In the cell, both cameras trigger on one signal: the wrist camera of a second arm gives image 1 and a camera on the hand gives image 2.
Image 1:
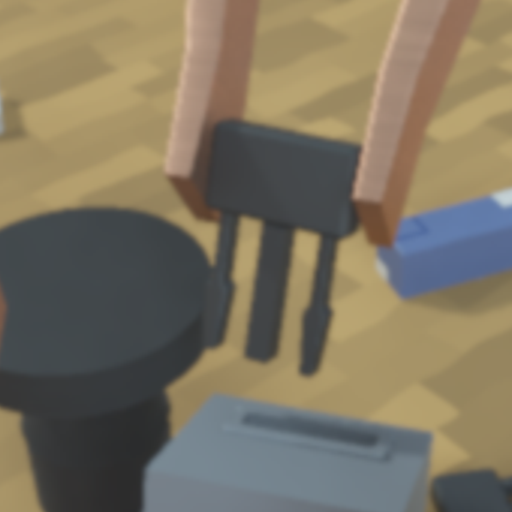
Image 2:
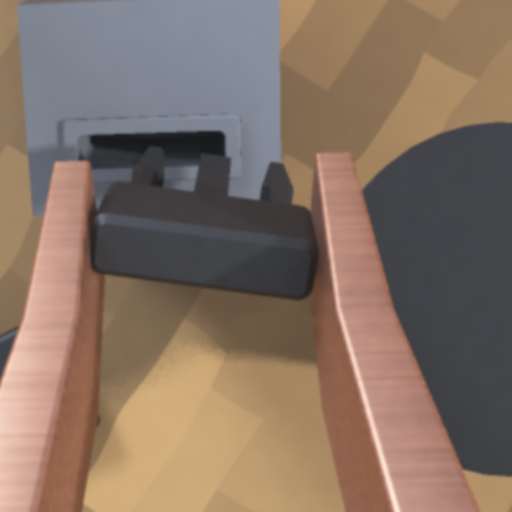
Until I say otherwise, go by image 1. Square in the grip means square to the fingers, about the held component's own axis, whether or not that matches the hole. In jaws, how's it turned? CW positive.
+9°

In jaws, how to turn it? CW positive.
-9°

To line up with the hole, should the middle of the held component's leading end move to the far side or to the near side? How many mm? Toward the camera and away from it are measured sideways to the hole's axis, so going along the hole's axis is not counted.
near side, 3 mm

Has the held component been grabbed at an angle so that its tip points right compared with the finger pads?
no

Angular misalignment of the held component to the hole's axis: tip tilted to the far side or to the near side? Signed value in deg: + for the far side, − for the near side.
-1

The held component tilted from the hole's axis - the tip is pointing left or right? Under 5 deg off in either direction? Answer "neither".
neither

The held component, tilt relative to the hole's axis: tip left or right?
left

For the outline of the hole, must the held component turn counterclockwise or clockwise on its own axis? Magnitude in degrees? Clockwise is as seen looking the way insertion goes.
counterclockwise, 9 deg

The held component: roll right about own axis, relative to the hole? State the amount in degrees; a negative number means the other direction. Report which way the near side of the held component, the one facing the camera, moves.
-9
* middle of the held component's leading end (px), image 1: (260, 359)
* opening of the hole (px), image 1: (309, 429)
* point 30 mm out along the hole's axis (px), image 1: (323, 270)
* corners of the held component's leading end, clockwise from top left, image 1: (201, 347), (213, 340), (320, 370), (309, 378)
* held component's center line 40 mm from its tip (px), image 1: (291, 141)
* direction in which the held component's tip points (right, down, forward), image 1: [-0.14, 0.96, 0.24]
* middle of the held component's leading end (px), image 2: (214, 169)
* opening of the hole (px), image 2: (151, 150)
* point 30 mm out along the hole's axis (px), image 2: (143, 194)
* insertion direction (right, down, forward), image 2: [0.03, -0.27, 0.96]
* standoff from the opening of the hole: 11 mm
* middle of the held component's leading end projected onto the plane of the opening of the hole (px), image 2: (213, 154)
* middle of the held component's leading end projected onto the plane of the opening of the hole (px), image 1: (256, 417)

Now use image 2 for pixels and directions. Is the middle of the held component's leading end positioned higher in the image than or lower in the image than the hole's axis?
lower

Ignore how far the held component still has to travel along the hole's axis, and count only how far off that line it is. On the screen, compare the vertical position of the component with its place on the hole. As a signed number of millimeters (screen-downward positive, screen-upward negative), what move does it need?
-1 mm
